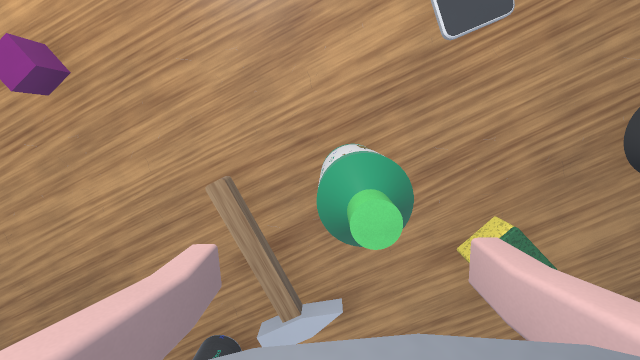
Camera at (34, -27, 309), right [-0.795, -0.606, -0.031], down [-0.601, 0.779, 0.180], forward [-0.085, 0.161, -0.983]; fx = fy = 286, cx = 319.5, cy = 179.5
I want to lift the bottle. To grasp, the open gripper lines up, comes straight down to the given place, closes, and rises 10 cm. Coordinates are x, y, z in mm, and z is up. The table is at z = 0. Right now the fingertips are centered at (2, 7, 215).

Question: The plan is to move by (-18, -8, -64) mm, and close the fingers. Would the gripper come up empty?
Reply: No.

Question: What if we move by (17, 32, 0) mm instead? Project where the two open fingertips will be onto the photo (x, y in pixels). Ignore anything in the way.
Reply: (133, 303) and (371, 300)

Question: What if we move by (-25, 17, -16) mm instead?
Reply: (260, 310) and (468, 307)

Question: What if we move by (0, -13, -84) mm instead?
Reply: (280, 188) and (419, 184)
